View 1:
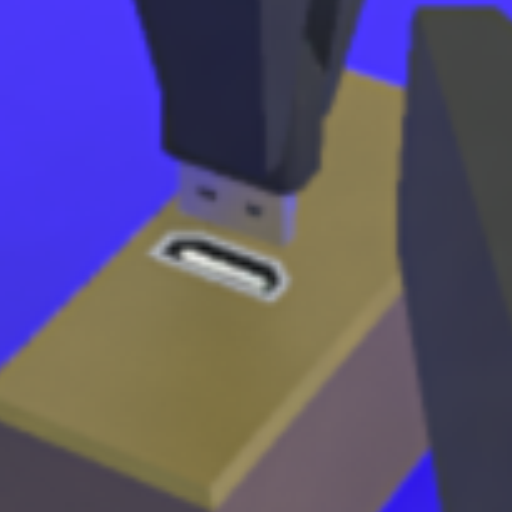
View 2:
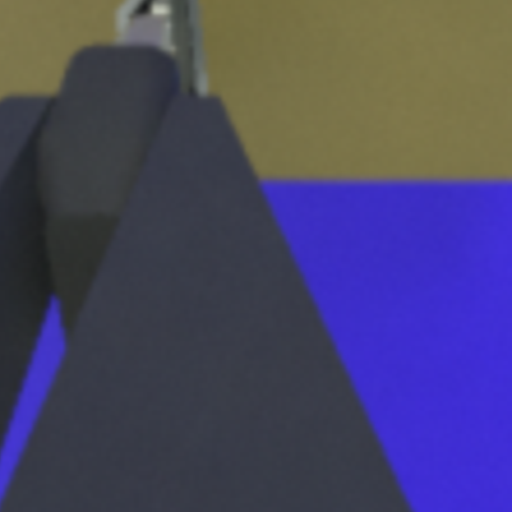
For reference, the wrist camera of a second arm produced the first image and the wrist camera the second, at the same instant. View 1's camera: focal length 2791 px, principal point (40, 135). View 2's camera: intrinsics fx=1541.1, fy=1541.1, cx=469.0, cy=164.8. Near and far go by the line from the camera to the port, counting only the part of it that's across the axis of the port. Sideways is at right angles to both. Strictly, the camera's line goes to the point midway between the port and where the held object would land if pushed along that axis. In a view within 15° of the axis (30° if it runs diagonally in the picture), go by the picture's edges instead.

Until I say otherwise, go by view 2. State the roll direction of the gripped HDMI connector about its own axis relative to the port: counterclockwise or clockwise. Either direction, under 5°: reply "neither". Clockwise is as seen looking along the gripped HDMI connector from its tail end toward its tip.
neither

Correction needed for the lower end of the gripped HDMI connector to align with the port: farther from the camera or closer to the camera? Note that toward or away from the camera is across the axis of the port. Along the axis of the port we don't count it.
farther

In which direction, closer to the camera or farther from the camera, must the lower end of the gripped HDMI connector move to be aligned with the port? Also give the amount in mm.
farther, 2 mm

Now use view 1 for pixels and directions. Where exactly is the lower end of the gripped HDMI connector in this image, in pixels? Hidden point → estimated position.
(239, 220)

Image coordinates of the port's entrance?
(223, 262)

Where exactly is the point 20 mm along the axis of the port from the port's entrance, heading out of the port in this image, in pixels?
(232, 123)

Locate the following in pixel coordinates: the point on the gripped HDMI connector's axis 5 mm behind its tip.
(239, 186)

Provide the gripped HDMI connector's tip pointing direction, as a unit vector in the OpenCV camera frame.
[0.03, 0.80, 0.60]

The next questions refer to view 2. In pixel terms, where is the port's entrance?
(164, 68)

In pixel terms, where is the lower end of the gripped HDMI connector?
(149, 89)

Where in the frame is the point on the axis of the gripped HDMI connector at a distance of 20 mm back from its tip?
(113, 224)

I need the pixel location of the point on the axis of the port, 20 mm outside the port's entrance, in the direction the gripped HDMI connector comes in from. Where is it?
(120, 189)

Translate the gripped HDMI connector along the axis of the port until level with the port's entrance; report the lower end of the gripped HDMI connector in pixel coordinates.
(164, 51)

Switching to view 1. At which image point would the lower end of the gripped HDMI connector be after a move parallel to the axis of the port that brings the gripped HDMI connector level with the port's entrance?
(235, 268)

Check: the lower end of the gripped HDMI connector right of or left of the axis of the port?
right

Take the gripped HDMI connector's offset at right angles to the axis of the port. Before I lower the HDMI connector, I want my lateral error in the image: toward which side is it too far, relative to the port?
The right.
